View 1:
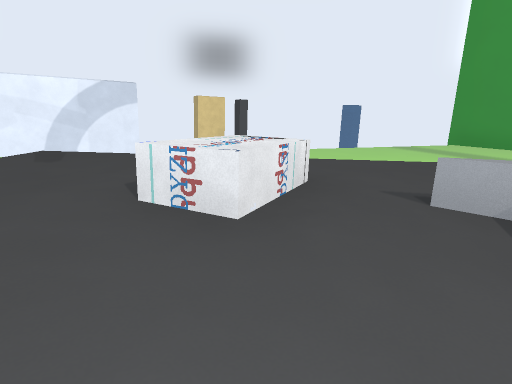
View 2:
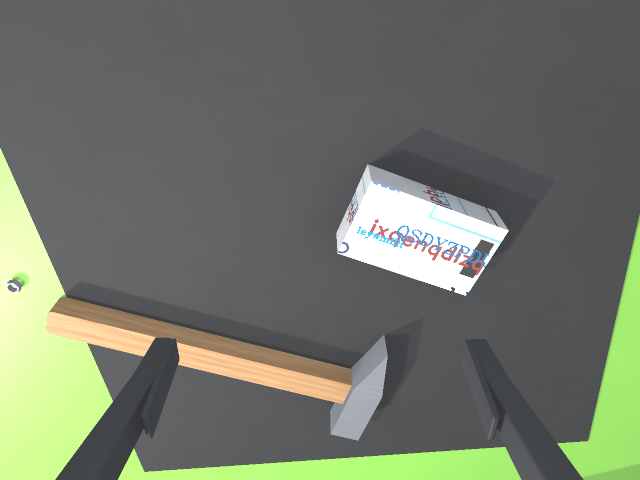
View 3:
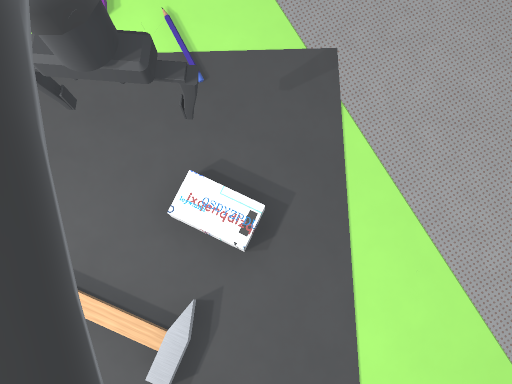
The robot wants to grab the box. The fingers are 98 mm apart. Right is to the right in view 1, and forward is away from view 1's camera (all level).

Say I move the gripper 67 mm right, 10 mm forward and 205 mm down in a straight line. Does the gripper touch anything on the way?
Yes
